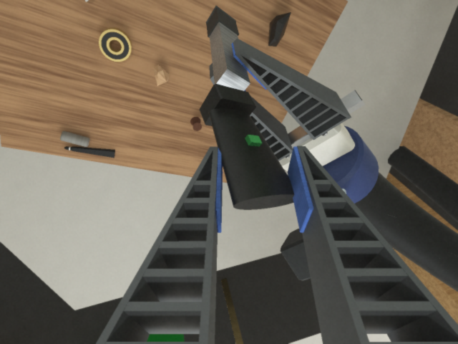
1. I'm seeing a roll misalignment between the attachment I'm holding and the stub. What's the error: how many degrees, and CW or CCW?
6° CCW

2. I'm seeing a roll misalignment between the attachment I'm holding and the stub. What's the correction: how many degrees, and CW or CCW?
6° CW

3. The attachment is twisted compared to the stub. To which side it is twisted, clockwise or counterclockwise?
Counterclockwise

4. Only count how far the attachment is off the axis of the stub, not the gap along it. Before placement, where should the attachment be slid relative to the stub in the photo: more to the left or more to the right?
It should be slid more to the right.

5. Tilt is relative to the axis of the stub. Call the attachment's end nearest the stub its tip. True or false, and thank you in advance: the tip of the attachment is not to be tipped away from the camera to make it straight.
False

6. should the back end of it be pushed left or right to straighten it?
left

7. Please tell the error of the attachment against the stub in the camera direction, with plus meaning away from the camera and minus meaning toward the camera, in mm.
-3.8 mm

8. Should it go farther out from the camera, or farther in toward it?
Farther out from the camera, 3.8 mm.

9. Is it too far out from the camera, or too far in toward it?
Too far in toward the camera, 3.8 mm.

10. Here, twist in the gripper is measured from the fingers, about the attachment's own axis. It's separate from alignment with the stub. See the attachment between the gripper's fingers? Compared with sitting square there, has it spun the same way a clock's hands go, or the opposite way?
It has spun the same way as a clock's hands, by 32°.
